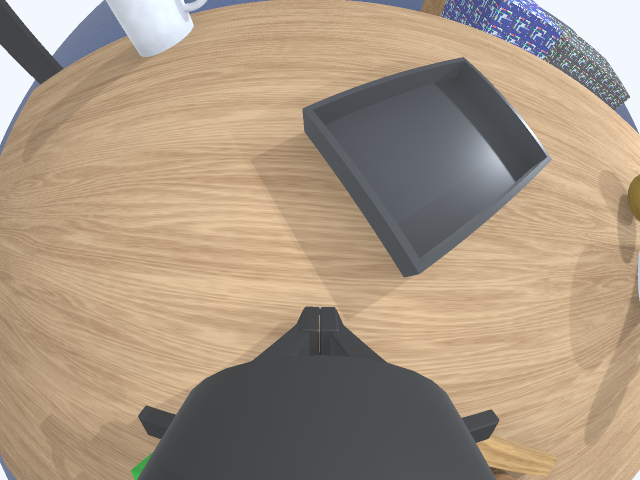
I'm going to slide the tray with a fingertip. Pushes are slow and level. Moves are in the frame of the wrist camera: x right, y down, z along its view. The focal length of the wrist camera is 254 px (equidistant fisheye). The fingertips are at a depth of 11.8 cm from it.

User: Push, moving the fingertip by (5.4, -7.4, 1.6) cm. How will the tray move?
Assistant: It slides along with almost no turn.

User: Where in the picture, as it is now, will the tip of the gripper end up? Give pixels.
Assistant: (416, 183)

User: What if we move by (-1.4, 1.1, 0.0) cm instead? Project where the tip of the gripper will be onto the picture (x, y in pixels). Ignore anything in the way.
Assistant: (291, 347)

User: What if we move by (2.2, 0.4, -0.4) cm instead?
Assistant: (364, 337)

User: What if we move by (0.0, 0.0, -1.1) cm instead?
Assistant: (319, 335)
